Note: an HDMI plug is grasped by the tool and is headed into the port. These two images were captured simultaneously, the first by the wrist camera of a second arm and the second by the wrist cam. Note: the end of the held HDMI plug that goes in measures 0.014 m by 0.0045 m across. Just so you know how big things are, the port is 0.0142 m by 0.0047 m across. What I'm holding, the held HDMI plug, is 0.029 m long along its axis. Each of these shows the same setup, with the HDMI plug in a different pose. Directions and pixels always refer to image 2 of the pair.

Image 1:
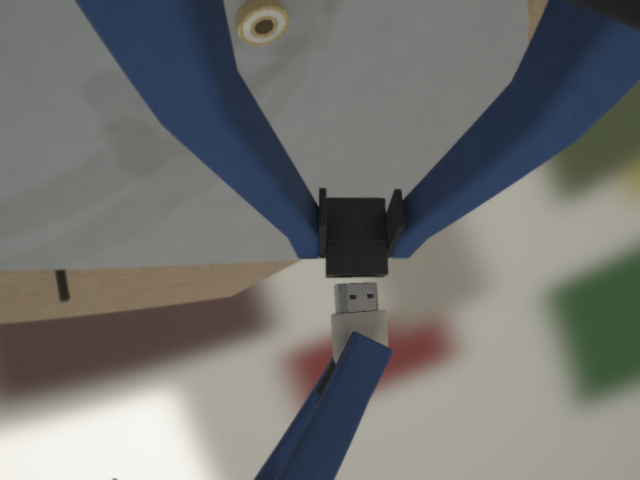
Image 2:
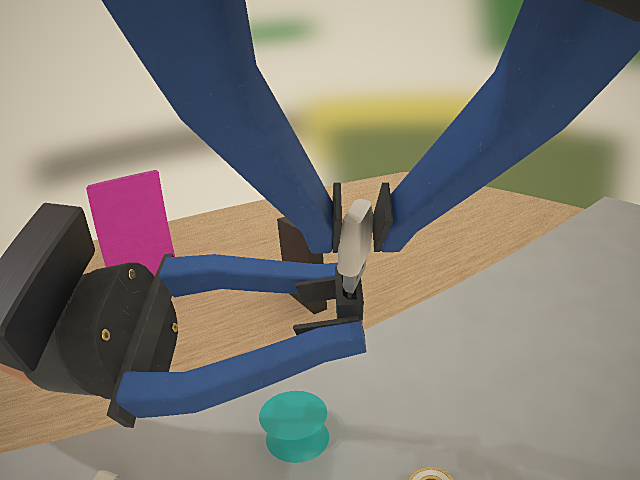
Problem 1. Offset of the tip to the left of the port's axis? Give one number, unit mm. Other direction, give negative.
-1.6
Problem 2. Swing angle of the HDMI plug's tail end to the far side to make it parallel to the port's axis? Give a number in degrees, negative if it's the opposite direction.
-3
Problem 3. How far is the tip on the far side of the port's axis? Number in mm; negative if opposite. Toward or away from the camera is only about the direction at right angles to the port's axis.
0.6
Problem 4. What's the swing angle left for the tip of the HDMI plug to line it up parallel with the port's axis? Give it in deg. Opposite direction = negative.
-2
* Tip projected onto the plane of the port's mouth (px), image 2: (353, 283)
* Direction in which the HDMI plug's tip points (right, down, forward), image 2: [0.01, 0.79, 0.61]
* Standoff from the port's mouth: 2.1 mm

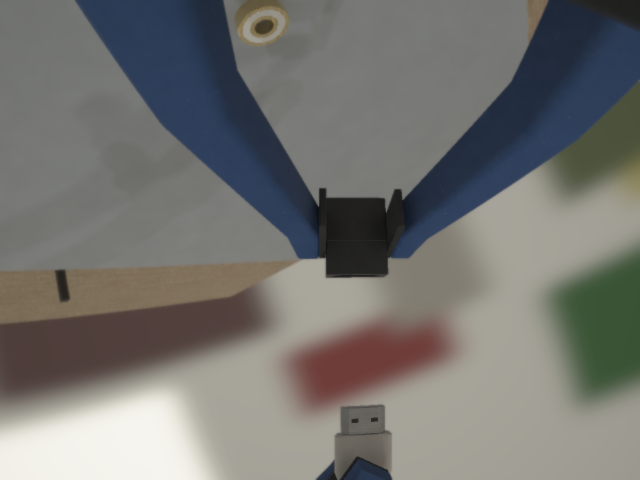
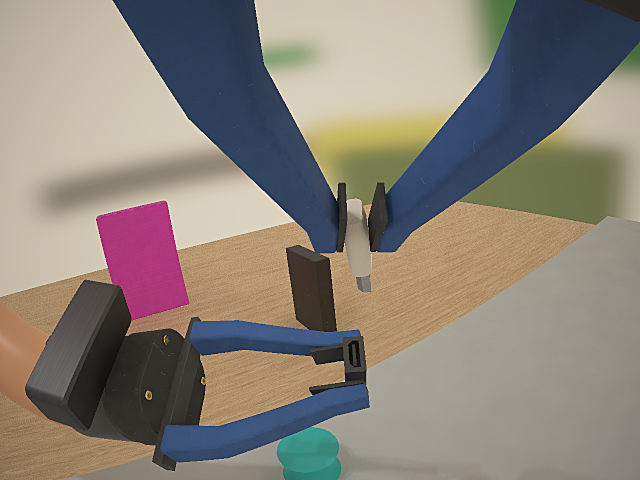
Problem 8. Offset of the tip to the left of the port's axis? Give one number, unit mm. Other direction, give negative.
-4.2
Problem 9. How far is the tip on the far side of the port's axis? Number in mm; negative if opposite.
2.9
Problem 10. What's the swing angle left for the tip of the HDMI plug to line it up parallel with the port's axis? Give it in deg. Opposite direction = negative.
6
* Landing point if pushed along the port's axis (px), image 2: (363, 348)
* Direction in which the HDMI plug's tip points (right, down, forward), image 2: [0.20, 0.79, 0.59]
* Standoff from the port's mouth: 41.8 mm

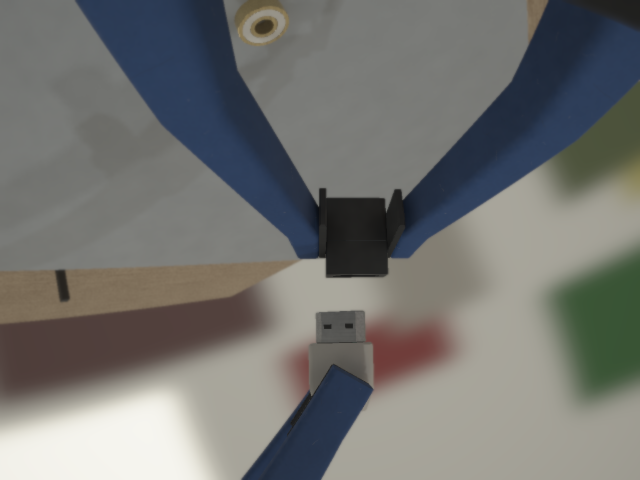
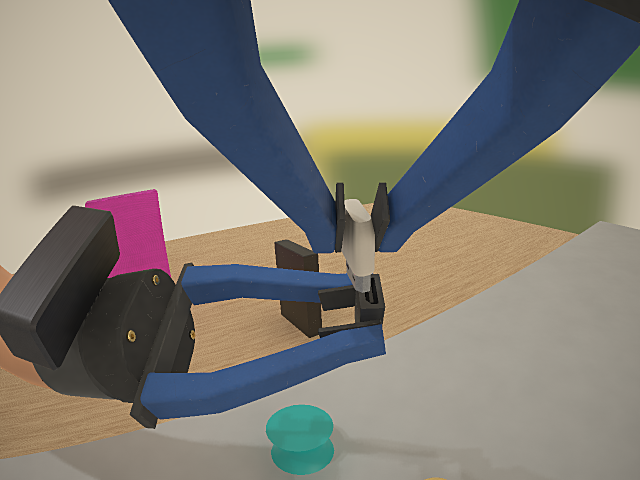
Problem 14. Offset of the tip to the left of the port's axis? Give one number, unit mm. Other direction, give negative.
5.3
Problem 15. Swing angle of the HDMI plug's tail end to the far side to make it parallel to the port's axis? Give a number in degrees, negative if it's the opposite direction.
-1
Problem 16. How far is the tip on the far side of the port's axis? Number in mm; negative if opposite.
-6.4
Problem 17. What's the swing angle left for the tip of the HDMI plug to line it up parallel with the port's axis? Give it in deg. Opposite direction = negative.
3
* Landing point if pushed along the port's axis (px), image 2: (355, 301)
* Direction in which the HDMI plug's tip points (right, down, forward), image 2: [0.07, 0.81, 0.58]
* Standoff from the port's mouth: 11.0 mm

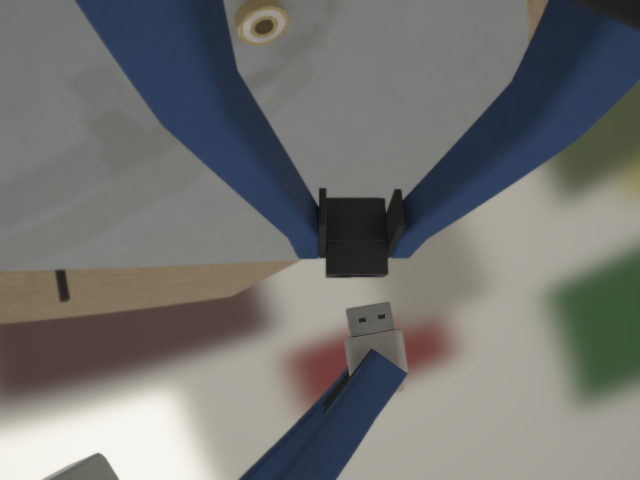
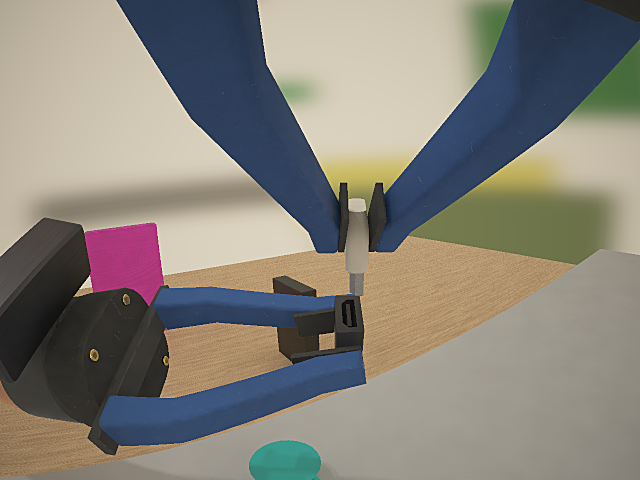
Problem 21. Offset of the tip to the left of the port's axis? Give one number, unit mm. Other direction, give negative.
-2.1
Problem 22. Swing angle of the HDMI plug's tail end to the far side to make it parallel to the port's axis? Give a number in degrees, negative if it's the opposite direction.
-8
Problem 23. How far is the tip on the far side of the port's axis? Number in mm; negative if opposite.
4.2
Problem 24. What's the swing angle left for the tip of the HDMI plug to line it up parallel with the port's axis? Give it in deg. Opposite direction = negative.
1
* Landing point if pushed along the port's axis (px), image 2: (355, 305)
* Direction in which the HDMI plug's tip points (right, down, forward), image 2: [0.03, 0.92, 0.38]
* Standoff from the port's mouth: 9.0 mm

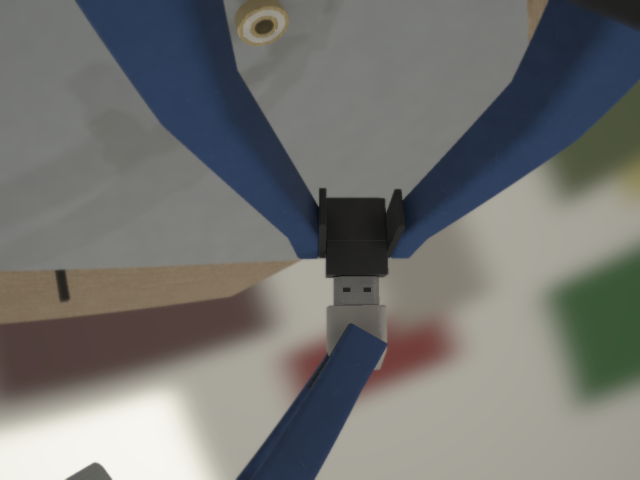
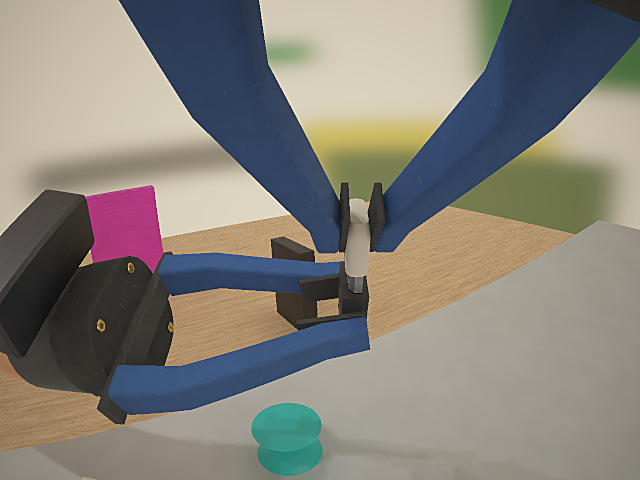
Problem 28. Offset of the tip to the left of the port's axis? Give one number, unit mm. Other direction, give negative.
0.0
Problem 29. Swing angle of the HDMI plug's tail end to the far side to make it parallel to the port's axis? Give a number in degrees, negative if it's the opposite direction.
0
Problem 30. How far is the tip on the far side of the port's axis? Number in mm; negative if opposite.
0.0
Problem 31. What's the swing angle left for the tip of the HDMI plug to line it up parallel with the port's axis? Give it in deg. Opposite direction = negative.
0
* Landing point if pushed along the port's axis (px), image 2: (353, 279)
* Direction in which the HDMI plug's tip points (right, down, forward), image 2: [0.01, 0.80, 0.60]
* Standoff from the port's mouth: 0.1 mm

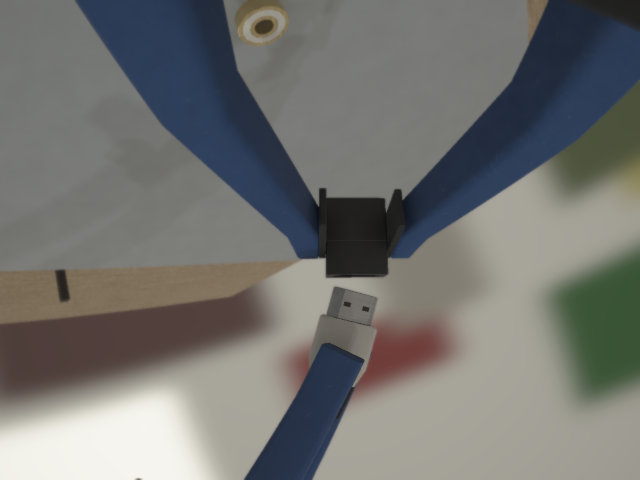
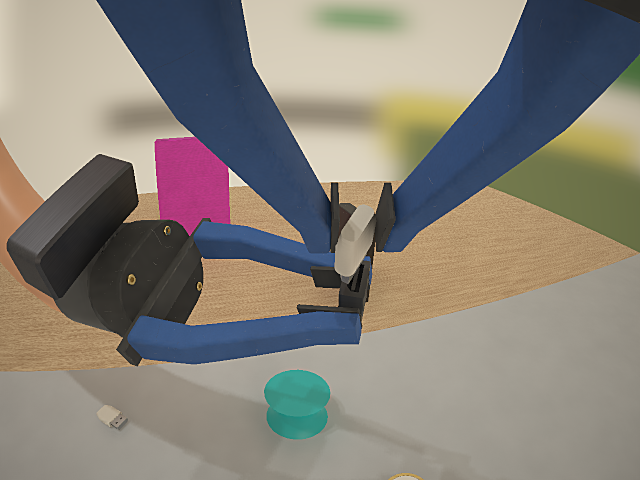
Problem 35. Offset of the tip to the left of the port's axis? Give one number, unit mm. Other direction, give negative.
1.6
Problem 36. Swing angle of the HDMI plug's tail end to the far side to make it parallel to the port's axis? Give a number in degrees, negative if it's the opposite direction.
16
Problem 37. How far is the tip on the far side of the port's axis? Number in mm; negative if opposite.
0.3
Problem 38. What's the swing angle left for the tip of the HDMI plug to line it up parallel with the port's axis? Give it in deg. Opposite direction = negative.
-2
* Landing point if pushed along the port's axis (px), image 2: (351, 276)
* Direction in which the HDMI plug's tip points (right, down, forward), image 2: [0.01, 0.53, 0.85]
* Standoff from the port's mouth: 5.1 mm
